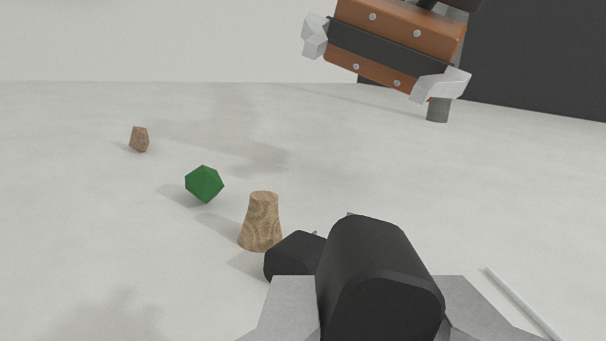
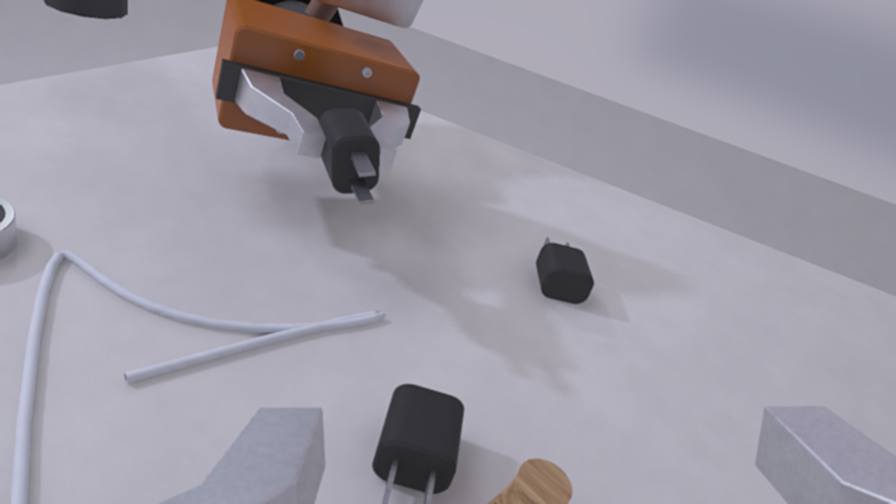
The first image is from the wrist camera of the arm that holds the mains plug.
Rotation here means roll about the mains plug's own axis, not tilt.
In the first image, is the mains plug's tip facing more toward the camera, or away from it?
away
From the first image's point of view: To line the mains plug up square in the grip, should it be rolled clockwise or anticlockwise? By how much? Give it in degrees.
16° anticlockwise
